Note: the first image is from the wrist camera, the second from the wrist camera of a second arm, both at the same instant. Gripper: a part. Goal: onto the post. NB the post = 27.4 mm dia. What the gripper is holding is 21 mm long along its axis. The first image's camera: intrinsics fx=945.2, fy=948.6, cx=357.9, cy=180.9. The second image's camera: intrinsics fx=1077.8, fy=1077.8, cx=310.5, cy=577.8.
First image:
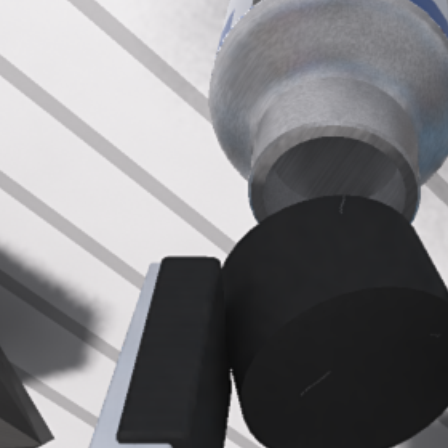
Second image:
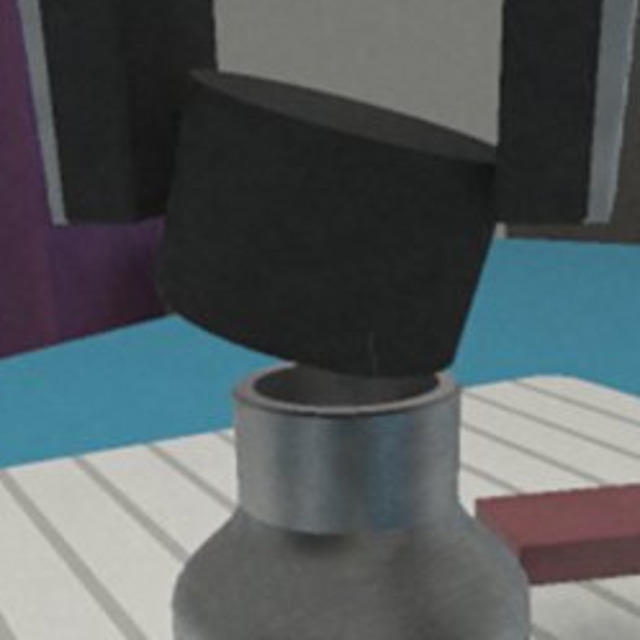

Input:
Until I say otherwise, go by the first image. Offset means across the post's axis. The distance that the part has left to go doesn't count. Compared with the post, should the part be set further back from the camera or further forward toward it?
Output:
Further forward
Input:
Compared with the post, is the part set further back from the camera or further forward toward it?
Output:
Further back
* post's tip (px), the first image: (334, 196)
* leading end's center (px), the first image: (321, 282)
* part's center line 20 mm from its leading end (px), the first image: (358, 375)
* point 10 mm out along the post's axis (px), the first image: (333, 236)
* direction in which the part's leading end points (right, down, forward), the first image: [-0.28, -0.56, 0.78]
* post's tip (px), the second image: (346, 382)
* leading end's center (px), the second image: (306, 319)
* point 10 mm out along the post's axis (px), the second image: (344, 297)
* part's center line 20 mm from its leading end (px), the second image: (353, 126)
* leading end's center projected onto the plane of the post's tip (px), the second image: (309, 402)
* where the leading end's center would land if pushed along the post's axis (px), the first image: (323, 245)
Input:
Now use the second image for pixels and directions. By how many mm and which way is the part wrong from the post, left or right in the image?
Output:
4.3 mm left
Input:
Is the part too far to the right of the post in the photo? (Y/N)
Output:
N
